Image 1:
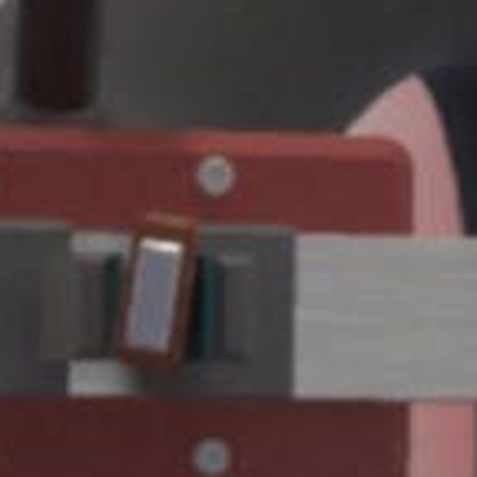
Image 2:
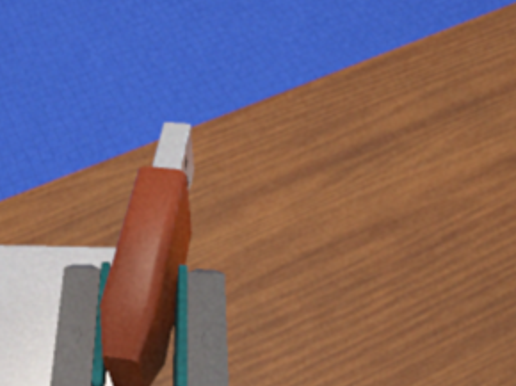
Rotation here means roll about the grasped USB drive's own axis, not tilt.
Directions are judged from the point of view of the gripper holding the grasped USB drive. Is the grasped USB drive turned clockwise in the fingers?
No
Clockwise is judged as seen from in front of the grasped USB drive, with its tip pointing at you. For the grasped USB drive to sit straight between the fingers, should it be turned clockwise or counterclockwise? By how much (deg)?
Counterclockwise, 7.4°
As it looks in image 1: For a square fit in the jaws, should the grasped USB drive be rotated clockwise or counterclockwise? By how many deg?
Counterclockwise, 7.4°
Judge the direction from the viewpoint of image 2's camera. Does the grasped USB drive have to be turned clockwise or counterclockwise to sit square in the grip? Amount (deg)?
Clockwise, 7.4°
